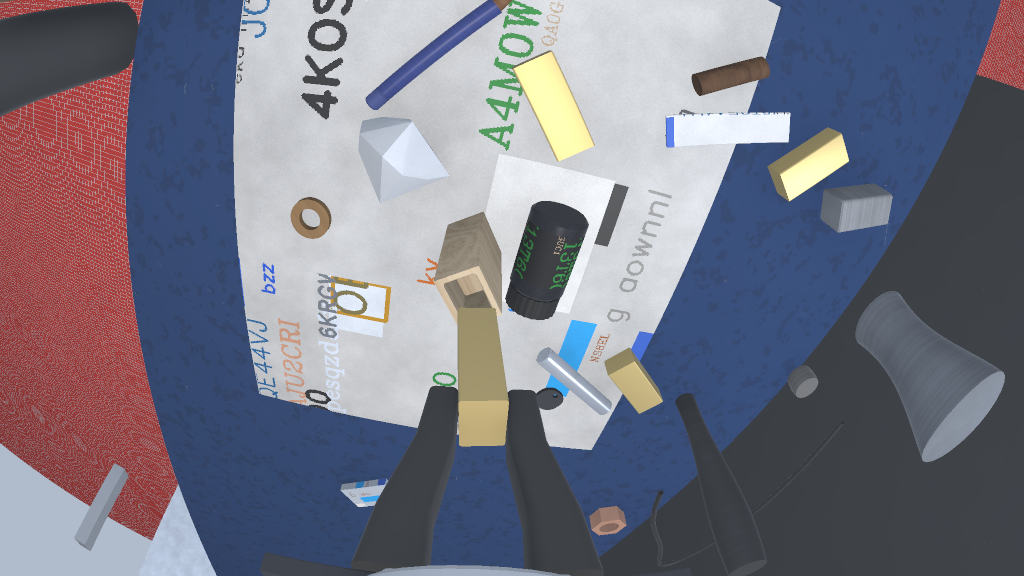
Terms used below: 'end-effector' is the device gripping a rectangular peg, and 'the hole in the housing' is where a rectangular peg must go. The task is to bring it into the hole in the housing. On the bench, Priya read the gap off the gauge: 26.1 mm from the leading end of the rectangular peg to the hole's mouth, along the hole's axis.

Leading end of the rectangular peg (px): (476, 329)

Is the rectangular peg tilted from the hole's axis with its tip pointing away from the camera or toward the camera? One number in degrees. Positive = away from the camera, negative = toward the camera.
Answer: 3

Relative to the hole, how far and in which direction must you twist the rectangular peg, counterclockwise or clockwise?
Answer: Twist it 25° counterclockwise.

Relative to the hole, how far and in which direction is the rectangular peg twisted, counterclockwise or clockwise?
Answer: It's twisted 25° clockwise.
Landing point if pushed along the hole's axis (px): (478, 294)

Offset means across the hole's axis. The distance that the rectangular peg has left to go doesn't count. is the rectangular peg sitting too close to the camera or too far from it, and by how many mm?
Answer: too close to the camera, 2.8 mm

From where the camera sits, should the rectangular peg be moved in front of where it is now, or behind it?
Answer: behind

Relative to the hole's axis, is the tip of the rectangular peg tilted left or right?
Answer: Left

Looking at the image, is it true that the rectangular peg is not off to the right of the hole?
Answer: No

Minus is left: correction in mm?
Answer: -4.5 mm
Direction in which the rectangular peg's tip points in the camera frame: [-0.10, -0.49, 0.86]

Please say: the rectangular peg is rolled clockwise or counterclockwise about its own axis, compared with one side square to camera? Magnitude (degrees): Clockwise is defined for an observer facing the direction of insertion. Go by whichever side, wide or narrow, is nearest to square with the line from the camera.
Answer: Clockwise, 5°
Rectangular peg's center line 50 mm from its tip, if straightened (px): (470, 426)
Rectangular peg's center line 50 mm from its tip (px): (482, 421)
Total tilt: 5°
